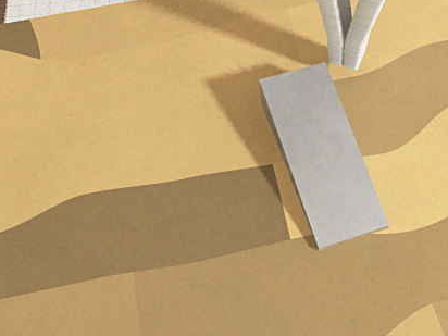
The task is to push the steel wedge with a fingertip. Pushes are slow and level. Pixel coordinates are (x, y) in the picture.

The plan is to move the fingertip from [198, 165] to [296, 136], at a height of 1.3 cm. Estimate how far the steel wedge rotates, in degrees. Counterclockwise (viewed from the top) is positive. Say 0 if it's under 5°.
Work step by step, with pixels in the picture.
In the picture, it goes mostly right.
The center of mass is at [314, 136]. Projected to the push's height, it's at [314, 131].
The push's line passes through the center of mass.
Pushing right, through the center of mass, slides it with almost no turn.
Answer: 0
